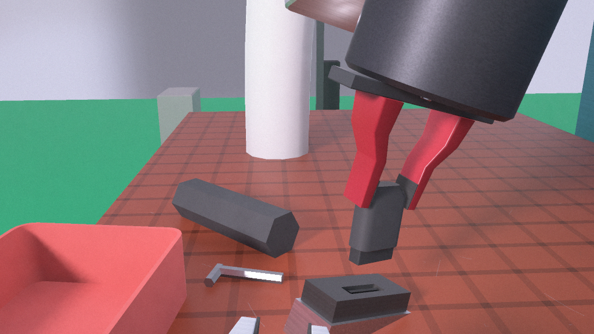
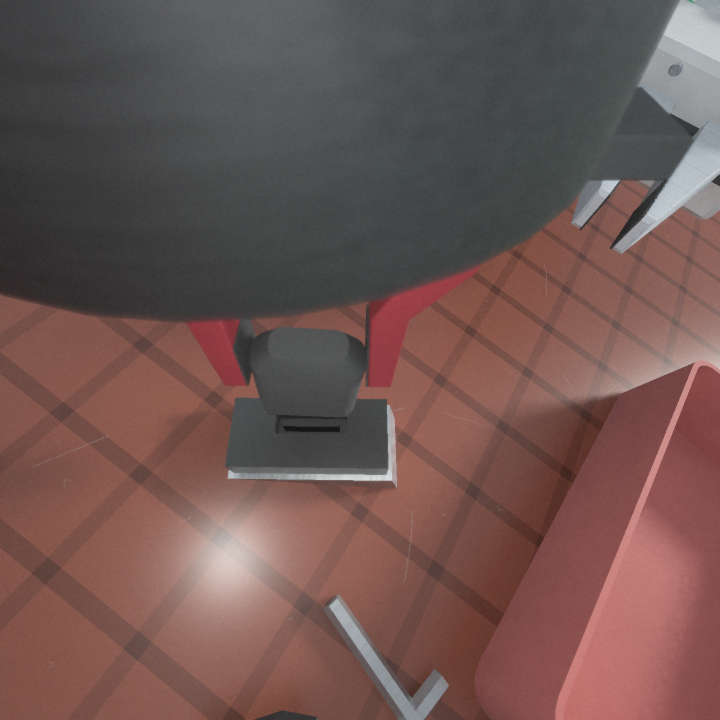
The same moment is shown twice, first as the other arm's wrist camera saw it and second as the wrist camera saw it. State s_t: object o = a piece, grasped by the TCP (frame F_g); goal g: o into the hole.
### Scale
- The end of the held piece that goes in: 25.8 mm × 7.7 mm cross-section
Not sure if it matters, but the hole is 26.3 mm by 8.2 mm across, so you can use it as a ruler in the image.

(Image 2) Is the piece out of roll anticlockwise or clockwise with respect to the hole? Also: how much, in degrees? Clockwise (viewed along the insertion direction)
0.0 degrees
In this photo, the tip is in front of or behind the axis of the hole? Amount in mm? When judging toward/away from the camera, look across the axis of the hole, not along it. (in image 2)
0 mm
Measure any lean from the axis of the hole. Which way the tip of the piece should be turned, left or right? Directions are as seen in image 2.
It should be turned to the right.
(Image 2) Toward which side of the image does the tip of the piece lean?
Left
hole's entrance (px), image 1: (363, 288)
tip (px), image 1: (370, 259)
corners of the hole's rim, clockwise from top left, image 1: (340, 287), (374, 283), (385, 290), (351, 294)
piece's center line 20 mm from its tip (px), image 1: (376, 223)
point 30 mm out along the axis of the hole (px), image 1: (376, 235)
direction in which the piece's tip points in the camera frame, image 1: [-0.13, 0.97, 0.20]
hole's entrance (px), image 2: (310, 422)
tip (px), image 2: (308, 404)
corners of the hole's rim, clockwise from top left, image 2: (276, 411), (347, 412), (346, 434), (273, 433)
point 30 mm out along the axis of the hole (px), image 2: (301, 392)
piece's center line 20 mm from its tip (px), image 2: (308, 380)
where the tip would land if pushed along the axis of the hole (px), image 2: (313, 421)
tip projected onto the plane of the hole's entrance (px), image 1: (363, 289)
